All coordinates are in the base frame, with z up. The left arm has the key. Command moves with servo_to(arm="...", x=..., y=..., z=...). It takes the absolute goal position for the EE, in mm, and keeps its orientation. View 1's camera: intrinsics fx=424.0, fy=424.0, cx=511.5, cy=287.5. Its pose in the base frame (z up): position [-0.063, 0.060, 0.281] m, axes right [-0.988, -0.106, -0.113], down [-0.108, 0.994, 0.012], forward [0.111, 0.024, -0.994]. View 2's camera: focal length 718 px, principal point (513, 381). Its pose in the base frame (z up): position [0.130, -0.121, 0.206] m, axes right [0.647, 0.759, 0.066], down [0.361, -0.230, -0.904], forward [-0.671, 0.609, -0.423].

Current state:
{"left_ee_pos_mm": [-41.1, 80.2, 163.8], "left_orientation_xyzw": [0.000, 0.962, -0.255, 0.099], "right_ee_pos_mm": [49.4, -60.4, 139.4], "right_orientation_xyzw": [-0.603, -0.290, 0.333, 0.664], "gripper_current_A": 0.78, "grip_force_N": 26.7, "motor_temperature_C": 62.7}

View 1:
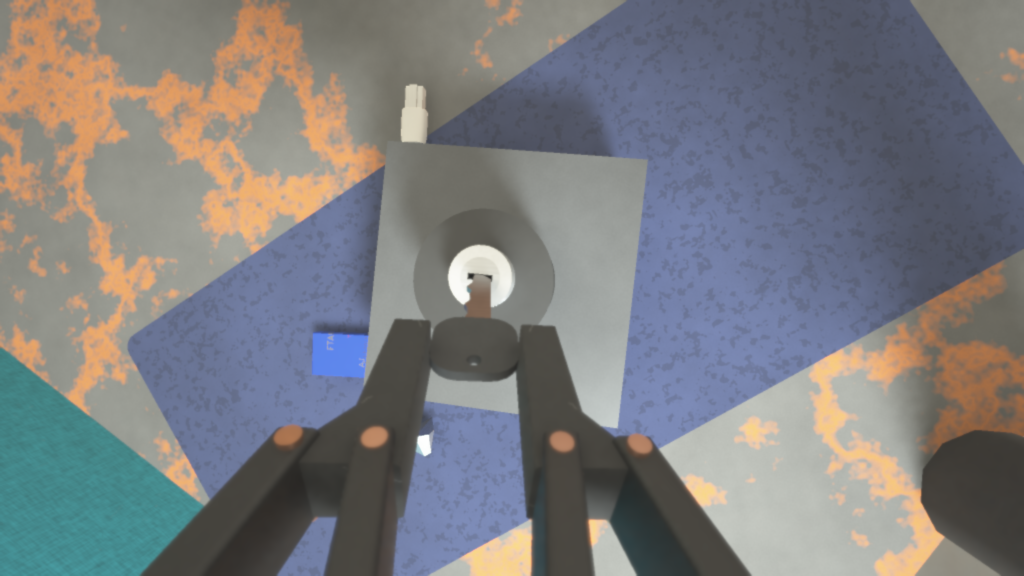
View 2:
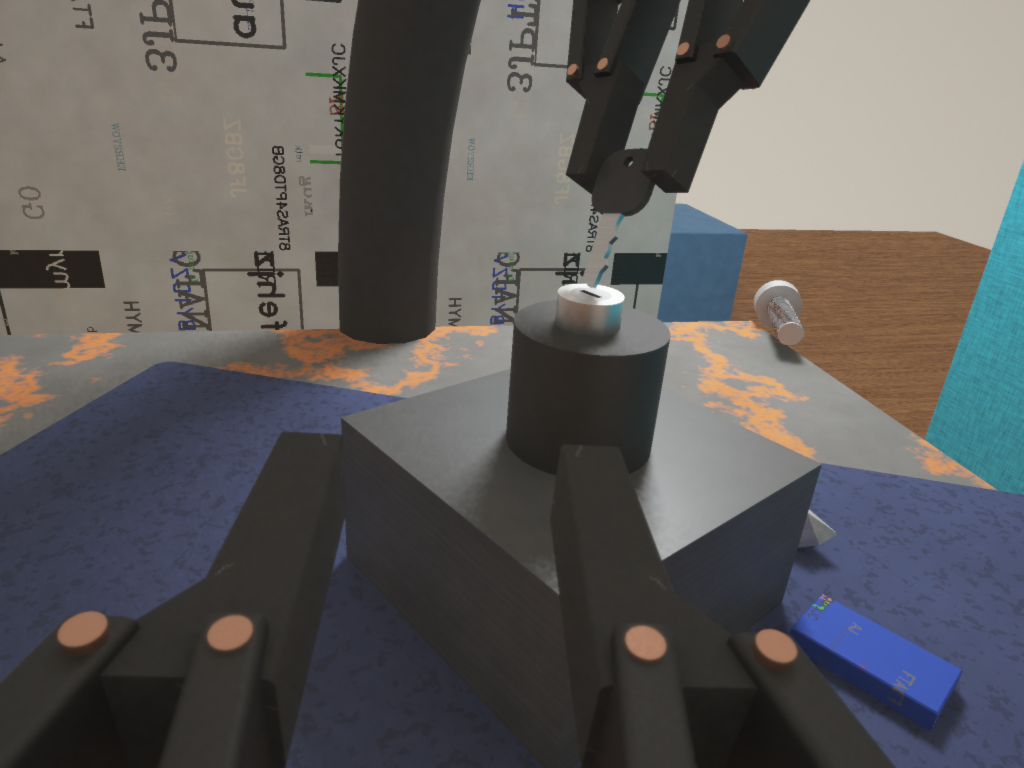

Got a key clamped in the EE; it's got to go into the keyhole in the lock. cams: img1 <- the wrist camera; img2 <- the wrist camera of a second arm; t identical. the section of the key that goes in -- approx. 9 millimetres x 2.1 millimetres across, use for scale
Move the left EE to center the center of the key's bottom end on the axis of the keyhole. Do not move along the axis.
servo_to(arm="left", x=-41.1, y=80.2, z=163.8)
